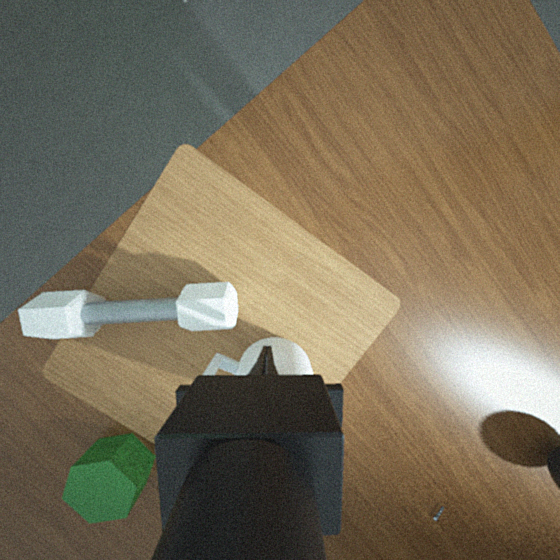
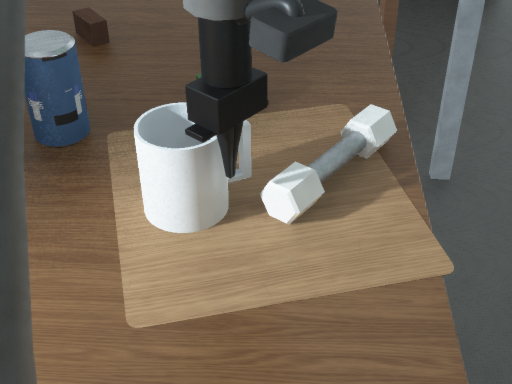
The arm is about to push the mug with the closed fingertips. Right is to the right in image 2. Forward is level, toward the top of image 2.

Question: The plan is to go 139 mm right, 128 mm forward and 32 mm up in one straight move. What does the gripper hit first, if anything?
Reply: Nothing
